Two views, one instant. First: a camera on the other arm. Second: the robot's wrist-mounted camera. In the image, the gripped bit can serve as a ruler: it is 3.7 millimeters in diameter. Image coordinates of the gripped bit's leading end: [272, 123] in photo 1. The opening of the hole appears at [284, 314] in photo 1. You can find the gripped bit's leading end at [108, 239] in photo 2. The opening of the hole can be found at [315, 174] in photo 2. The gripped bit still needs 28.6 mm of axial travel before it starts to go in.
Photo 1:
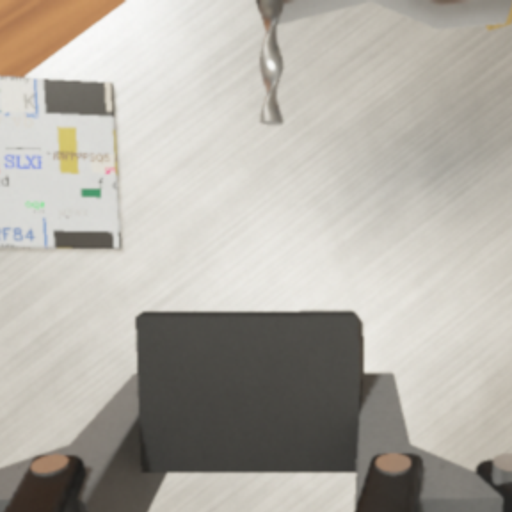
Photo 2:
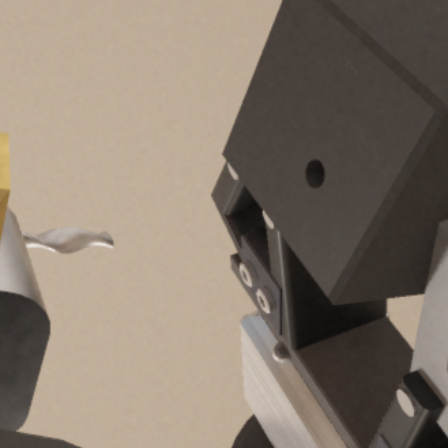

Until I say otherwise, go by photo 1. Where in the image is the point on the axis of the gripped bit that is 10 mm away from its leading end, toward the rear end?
[271, 57]
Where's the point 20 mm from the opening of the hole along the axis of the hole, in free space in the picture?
[282, 193]
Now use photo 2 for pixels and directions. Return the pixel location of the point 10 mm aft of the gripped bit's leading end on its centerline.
[40, 241]
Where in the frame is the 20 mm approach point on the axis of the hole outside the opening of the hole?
[184, 183]
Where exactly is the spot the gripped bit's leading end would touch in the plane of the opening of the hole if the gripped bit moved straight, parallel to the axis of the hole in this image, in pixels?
[289, 223]
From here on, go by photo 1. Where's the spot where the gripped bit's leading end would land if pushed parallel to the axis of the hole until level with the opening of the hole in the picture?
[275, 311]
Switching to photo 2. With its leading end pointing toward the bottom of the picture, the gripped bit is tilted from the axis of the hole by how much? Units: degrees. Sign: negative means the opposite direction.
3
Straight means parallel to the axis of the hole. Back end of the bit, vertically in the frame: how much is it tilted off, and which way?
3°, up
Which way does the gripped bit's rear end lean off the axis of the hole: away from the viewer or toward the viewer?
toward
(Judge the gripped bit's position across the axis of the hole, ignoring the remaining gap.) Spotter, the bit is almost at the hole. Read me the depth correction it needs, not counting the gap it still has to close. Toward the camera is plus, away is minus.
+6.3 mm
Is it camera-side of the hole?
No.
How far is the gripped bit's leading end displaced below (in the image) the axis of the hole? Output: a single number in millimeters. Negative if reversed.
6.7
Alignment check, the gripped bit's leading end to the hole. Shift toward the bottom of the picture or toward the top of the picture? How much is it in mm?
6.7 mm up
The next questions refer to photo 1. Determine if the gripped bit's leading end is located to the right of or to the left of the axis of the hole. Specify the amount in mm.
1.4 mm left
